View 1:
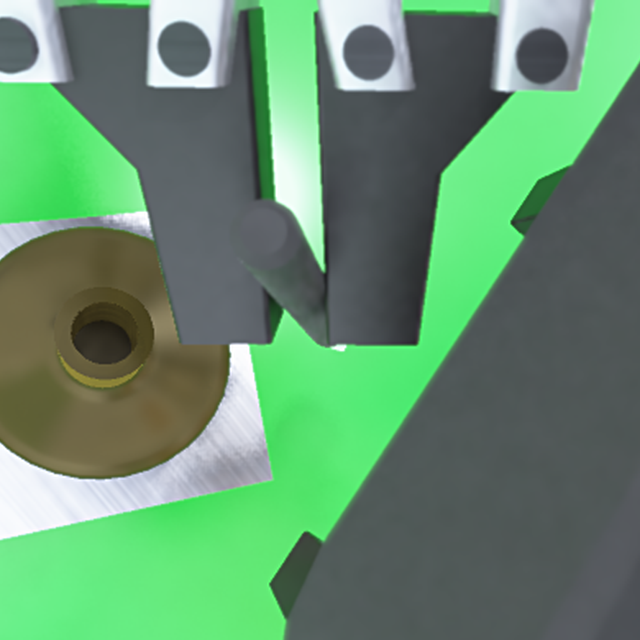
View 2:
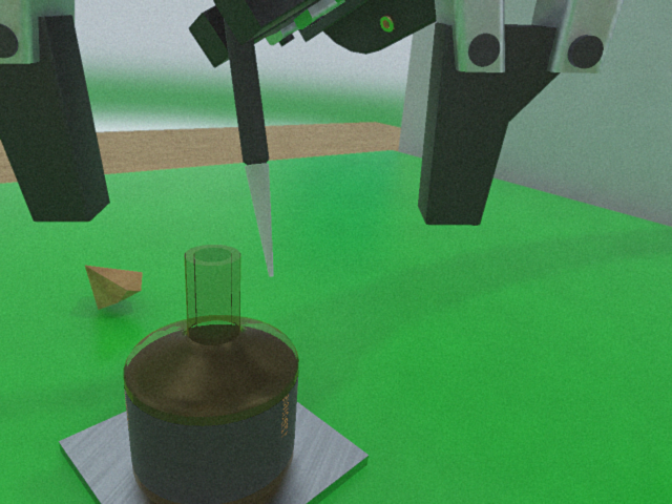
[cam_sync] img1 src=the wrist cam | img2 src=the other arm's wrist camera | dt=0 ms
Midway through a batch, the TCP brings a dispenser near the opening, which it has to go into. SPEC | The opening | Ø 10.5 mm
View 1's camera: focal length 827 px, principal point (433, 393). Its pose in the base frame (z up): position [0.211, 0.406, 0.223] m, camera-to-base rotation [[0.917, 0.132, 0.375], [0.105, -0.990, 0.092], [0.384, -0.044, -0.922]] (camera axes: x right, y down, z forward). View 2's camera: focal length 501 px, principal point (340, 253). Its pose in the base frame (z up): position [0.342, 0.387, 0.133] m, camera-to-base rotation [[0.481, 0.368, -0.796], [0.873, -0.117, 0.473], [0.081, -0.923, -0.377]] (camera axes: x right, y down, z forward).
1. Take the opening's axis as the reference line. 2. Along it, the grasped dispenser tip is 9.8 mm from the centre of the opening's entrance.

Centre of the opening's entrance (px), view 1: (105, 333)
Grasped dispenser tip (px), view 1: (341, 348)
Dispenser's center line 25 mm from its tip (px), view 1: (328, 328)
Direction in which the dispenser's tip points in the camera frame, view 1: [-0.03, 0.06, 1.00]
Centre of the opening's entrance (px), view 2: (212, 254)
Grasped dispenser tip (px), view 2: (271, 276)
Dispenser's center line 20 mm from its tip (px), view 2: (259, 184)
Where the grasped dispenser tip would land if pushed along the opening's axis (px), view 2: (270, 315)
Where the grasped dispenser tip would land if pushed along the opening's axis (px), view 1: (326, 353)

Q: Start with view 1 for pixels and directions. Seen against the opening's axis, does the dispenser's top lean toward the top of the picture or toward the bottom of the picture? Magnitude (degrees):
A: 1 degree up

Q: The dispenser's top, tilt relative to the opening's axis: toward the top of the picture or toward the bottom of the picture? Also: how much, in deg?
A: 1 degree up

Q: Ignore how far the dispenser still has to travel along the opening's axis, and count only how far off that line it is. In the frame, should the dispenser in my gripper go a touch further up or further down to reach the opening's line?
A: up

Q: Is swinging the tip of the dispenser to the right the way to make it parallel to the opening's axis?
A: No

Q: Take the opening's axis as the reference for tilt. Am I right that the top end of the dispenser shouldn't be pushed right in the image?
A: No

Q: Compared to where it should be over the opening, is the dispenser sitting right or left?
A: right

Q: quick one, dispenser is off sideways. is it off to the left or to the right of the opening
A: to the right

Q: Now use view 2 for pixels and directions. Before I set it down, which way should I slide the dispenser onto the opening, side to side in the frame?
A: Left

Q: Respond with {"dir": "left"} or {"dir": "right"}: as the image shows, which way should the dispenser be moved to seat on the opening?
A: {"dir": "left"}
